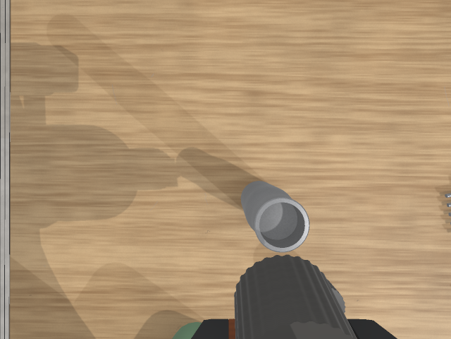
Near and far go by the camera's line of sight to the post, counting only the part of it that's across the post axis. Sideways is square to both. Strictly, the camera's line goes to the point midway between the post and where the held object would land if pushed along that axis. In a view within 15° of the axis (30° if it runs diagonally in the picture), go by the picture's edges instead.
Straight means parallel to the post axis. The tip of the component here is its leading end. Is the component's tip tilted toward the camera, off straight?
Yes.

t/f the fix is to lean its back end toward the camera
true

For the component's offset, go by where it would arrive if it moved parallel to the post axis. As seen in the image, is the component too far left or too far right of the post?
Too far left

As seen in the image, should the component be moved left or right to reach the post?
Right

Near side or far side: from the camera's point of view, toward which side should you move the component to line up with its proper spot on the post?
Near side
